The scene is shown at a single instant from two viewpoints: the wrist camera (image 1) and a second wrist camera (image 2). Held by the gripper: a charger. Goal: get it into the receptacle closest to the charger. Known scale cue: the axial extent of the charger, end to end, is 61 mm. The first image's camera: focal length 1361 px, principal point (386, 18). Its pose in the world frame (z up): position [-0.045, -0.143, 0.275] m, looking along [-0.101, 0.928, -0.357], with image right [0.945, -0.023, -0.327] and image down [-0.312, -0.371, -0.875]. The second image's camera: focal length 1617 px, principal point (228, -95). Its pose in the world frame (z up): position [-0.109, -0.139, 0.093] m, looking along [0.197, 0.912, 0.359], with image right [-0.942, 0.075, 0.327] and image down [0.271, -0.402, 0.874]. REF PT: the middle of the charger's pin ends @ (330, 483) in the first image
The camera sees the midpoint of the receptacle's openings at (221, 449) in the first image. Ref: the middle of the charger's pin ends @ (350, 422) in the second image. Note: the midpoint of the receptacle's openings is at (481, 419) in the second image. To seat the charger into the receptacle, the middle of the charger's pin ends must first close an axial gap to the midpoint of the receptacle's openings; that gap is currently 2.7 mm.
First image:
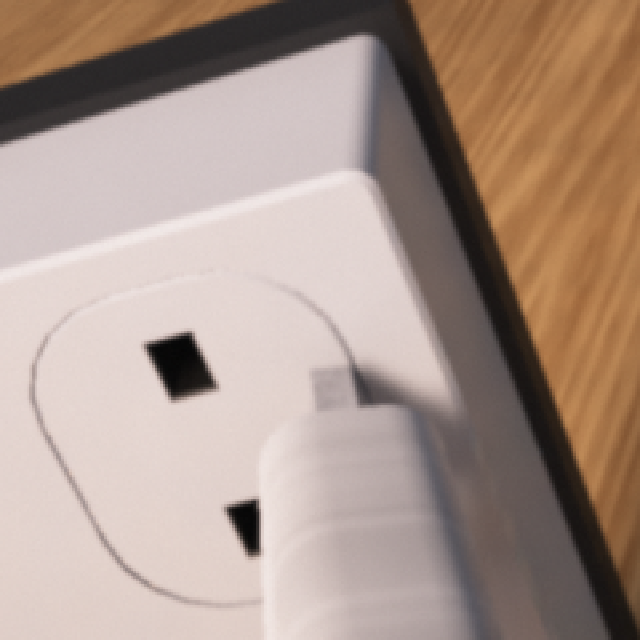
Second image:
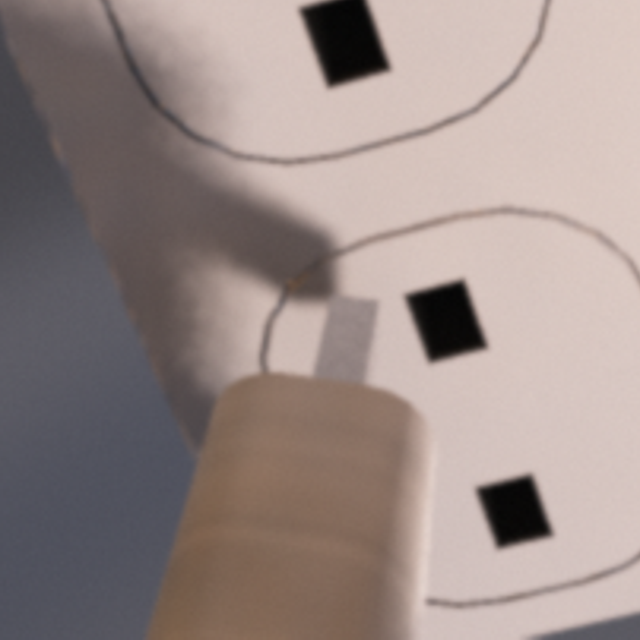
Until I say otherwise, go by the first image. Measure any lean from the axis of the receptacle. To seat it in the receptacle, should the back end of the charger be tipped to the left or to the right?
left

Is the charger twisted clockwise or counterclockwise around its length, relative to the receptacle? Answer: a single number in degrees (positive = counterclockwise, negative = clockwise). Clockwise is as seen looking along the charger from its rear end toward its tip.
-19

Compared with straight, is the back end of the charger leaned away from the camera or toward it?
Toward the camera

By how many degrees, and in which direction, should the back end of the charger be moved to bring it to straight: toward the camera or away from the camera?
5°, away from the camera

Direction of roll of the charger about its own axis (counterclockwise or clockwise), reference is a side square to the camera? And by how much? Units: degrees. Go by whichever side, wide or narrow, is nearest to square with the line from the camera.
8° clockwise
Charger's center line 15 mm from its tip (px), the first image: (348, 586)
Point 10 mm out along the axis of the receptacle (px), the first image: (207, 518)
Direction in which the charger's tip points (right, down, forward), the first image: [-0.15, -0.32, 0.93]
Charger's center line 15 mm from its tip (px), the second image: (324, 561)
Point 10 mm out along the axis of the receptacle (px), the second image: (495, 502)
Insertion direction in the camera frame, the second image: [0.03, -0.39, 0.92]
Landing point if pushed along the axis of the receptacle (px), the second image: (349, 401)
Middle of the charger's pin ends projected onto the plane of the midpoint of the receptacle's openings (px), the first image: (332, 464)
